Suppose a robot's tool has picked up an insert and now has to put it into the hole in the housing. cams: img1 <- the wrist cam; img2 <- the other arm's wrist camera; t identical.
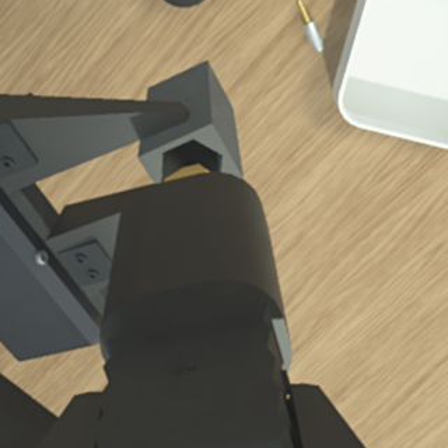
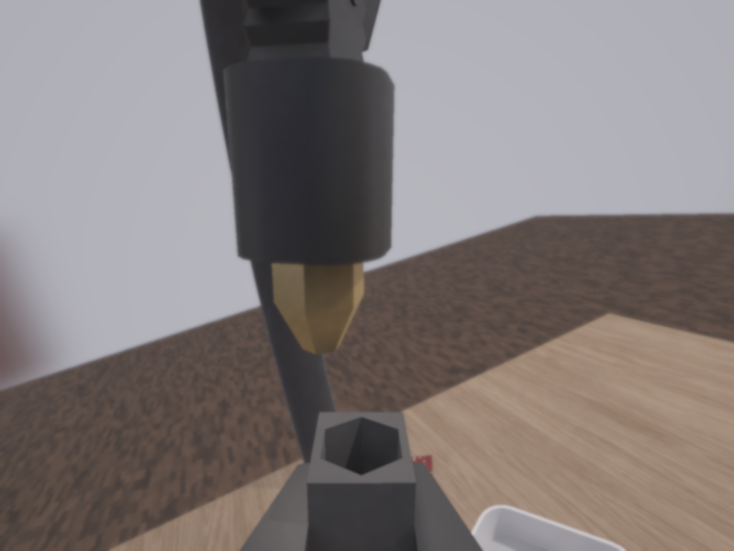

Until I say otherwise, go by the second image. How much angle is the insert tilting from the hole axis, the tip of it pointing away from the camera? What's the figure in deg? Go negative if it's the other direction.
0

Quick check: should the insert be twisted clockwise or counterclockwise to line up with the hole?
counterclockwise

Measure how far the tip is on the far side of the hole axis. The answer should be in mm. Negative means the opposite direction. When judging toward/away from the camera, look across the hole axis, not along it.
6.1

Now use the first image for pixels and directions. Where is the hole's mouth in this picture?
[191, 168]

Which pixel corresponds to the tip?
[194, 177]

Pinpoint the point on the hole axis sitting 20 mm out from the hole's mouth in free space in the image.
[191, 208]

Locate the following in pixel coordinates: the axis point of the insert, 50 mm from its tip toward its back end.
[196, 323]

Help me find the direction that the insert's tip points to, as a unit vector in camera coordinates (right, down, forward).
[-0.05, -0.43, 0.90]

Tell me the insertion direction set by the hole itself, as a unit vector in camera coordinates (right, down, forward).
[-0.05, -0.43, 0.90]

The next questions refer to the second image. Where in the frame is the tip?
[321, 346]

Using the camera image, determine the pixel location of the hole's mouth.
[361, 442]

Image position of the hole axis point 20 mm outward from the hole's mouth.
[361, 363]

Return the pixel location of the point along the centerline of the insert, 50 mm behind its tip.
[316, 117]

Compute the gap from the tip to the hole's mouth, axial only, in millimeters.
21.7 mm

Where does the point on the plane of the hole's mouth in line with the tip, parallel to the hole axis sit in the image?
[323, 428]

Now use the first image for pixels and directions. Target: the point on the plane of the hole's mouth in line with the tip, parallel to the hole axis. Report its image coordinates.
[193, 137]

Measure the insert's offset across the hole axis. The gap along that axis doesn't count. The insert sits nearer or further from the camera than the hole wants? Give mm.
Nearer, 10.8 mm.

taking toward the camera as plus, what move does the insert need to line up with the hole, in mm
-10.8 mm
